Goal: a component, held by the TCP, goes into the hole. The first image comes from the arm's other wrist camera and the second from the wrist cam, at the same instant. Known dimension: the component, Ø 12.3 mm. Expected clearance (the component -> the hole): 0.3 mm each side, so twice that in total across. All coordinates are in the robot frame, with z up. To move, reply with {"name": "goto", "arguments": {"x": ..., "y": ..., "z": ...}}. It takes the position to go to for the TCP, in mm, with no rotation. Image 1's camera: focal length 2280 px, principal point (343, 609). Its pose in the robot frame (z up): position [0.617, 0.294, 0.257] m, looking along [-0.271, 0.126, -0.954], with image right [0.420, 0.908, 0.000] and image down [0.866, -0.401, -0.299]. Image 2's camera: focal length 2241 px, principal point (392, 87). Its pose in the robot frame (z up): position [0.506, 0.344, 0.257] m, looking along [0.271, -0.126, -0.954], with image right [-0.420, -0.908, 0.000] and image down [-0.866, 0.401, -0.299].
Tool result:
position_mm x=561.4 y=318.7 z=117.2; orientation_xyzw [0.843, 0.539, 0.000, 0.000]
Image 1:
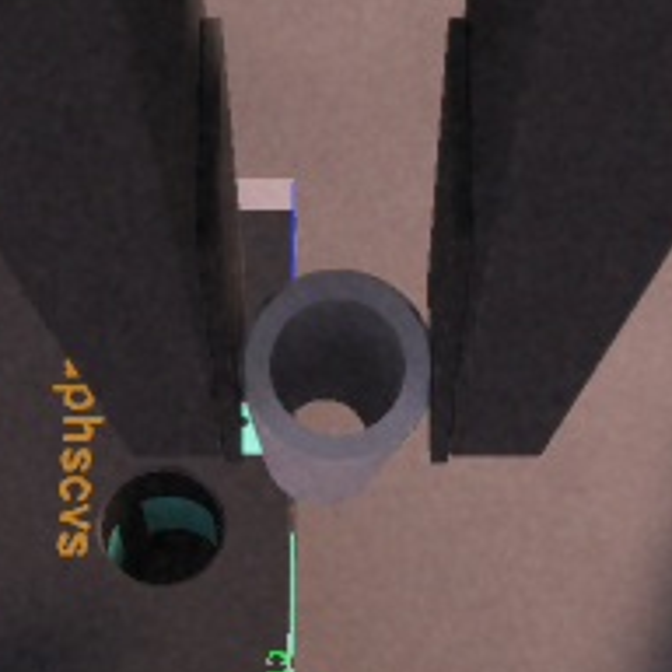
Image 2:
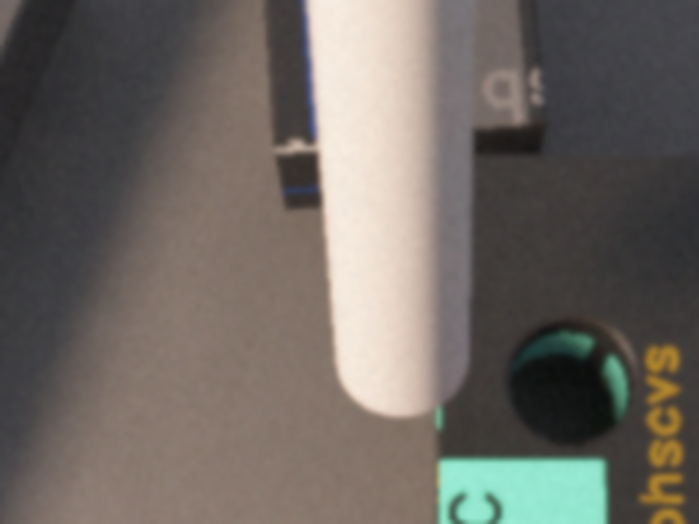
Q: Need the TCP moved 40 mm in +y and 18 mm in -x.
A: {"name": "goto", "arguments": {"x": 543.4, "y": 358.7, "z": 117.2}}
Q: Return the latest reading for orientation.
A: [0.843, 0.539, 0.000, 0.000]
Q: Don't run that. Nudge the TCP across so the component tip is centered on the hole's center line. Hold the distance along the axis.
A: {"name": "goto", "arguments": {"x": 555.4, "y": 302.2, "z": 117.2}}
